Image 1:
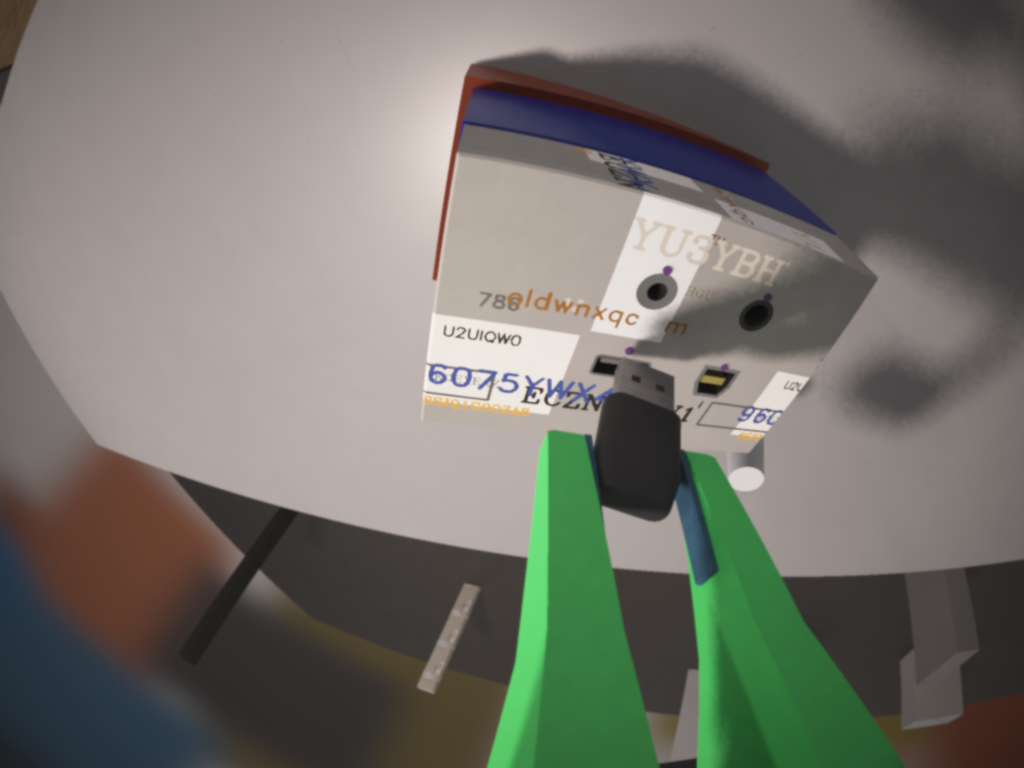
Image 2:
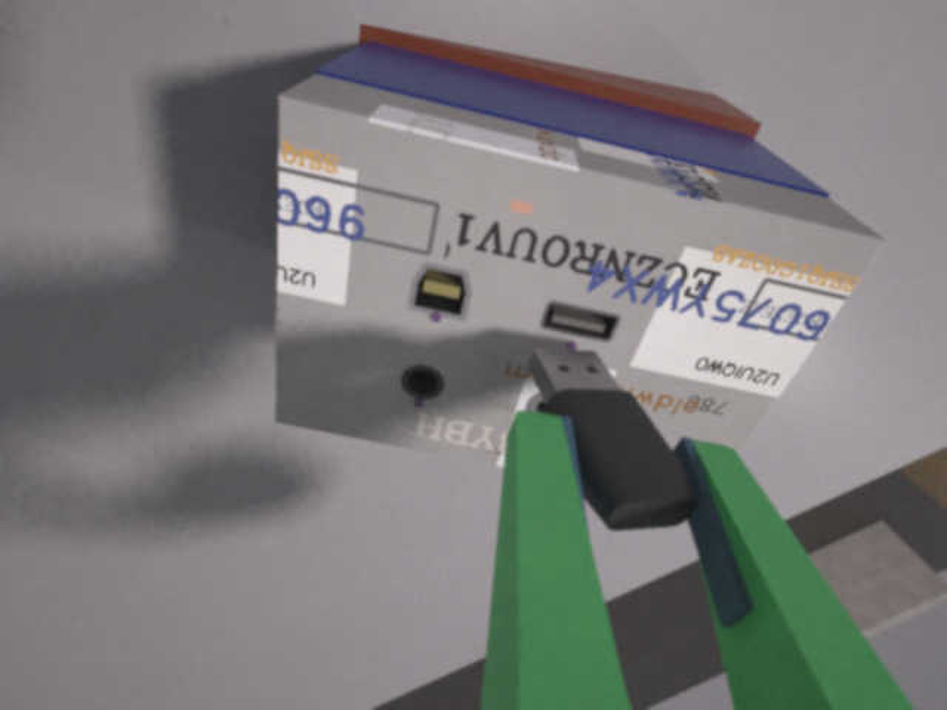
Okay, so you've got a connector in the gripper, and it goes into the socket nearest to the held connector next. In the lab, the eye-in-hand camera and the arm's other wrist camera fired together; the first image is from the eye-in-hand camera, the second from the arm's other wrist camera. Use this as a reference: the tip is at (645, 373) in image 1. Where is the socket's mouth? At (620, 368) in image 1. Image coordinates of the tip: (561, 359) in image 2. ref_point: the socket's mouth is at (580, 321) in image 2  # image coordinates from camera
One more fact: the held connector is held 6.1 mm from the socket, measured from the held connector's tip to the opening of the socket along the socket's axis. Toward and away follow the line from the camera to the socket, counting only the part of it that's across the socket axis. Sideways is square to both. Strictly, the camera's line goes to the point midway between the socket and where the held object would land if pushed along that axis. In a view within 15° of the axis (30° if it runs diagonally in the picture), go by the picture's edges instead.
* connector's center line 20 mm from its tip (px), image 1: (638, 444)
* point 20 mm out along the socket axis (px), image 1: (639, 438)
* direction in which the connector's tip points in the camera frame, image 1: [0.26, -0.64, 0.72]
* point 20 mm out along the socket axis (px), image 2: (593, 391)
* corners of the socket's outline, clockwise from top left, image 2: (550, 302), (618, 317), (608, 340), (542, 326)
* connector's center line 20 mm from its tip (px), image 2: (609, 441)
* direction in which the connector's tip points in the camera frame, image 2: [-0.23, -0.60, 0.76]
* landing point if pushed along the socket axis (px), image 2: (559, 340)
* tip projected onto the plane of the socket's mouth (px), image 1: (638, 354)
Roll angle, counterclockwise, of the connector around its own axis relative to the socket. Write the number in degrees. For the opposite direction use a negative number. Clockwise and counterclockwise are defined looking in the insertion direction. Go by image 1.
-1.1
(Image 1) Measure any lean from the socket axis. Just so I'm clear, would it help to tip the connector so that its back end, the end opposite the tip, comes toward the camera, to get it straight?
No
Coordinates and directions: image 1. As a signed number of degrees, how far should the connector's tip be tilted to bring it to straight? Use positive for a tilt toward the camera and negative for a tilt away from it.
+9.7°
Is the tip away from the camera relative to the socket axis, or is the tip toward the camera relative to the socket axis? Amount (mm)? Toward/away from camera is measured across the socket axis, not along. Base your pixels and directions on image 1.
2.4 mm toward
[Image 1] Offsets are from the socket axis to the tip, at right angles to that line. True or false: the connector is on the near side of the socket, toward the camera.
True
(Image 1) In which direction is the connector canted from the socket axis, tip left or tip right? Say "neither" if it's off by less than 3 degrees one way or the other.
right
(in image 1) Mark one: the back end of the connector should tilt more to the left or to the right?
right
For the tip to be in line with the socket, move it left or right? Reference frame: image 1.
left
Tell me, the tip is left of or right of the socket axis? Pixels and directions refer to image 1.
right
